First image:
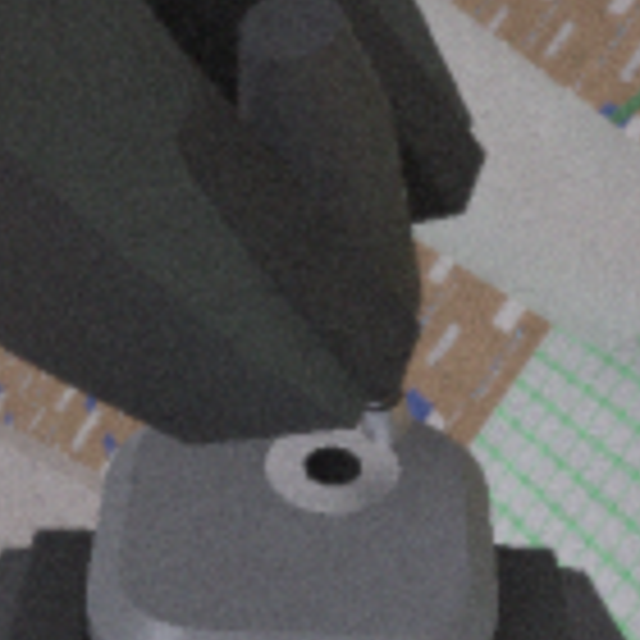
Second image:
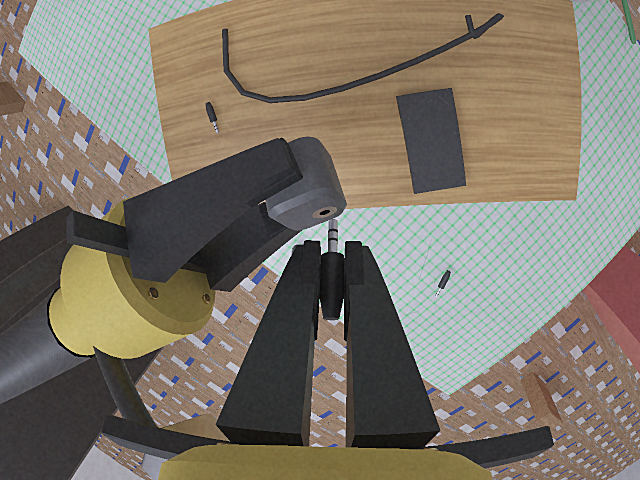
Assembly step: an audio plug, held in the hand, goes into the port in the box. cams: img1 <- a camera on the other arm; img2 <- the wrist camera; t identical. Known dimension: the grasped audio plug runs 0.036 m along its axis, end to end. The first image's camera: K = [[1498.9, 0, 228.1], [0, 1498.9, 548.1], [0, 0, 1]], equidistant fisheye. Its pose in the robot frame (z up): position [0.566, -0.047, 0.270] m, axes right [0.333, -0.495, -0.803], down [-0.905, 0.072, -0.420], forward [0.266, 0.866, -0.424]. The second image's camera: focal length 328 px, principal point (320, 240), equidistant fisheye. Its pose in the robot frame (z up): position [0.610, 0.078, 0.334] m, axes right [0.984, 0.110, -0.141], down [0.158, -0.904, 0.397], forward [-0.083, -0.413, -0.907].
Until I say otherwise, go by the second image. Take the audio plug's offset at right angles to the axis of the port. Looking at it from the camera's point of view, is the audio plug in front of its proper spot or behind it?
behind

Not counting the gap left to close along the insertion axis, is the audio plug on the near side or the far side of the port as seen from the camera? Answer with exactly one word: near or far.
far

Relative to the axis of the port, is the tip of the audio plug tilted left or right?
Right

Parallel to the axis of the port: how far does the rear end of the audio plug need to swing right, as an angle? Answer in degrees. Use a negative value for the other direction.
16

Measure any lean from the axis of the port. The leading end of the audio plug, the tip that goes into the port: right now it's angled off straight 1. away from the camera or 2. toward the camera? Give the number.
1

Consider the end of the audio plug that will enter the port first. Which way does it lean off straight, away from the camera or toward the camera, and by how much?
Away from the camera, 8°
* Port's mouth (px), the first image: (332, 466)
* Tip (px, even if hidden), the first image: (386, 426)
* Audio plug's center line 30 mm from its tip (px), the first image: (312, 112)
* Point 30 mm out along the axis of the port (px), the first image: (352, 82)
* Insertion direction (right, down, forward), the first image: [0.01, 0.69, 0.73]
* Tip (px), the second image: (333, 220)
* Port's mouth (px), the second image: (324, 212)
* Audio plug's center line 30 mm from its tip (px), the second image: (331, 300)
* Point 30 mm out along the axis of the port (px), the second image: (348, 292)
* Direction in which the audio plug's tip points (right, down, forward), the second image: [0.03, -0.91, 0.40]
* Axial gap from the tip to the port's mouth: 2.7 mm
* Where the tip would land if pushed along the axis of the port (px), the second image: (331, 213)
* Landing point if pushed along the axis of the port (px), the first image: (383, 455)

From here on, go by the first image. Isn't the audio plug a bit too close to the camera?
No

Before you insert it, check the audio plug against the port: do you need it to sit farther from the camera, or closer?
Closer
